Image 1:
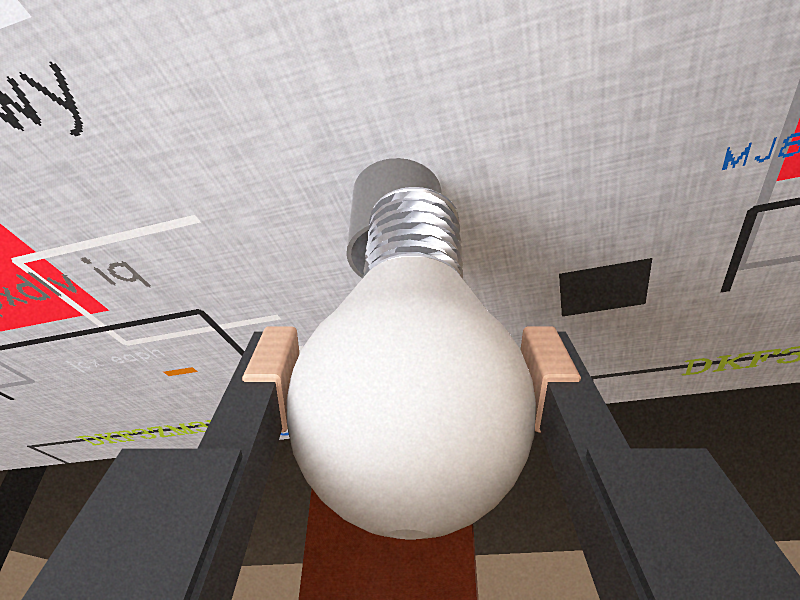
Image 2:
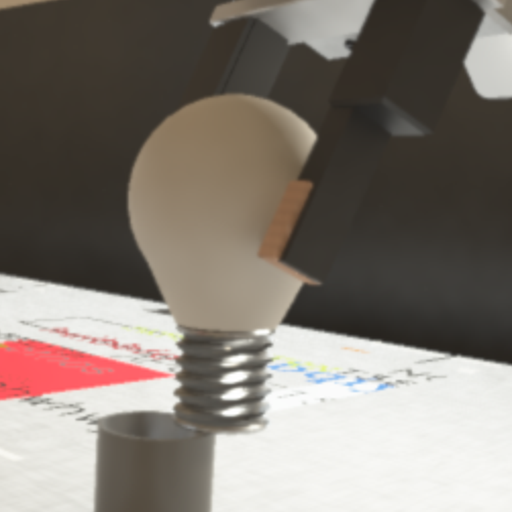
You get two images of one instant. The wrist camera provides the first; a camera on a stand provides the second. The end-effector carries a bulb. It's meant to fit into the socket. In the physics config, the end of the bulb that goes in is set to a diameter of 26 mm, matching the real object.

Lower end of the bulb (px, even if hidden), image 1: (414, 220)
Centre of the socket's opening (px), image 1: (395, 256)
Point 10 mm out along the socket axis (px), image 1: (395, 281)
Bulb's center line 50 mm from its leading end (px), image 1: (411, 375)
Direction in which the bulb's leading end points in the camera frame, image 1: [0.03, -0.79, 0.61]
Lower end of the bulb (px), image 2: (220, 424)
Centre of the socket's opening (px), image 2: (156, 424)
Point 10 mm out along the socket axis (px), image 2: (158, 386)
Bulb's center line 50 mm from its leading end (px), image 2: (230, 229)
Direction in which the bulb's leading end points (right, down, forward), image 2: [-0.04, 0.99, 0.13]
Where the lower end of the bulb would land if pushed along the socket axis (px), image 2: (220, 425)
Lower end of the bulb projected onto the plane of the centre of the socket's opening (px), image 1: (414, 219)
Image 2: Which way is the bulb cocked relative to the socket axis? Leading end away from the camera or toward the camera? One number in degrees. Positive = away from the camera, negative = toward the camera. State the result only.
-0.9
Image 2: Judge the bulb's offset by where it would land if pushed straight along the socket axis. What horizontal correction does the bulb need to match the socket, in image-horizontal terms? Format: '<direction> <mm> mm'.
left 16.3 mm
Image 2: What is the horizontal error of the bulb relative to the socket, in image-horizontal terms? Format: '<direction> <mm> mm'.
right 16.3 mm
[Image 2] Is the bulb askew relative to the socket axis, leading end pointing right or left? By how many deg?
Right, 0.5°
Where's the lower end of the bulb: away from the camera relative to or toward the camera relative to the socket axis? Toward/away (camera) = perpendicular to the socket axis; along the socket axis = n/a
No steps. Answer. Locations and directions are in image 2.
Away
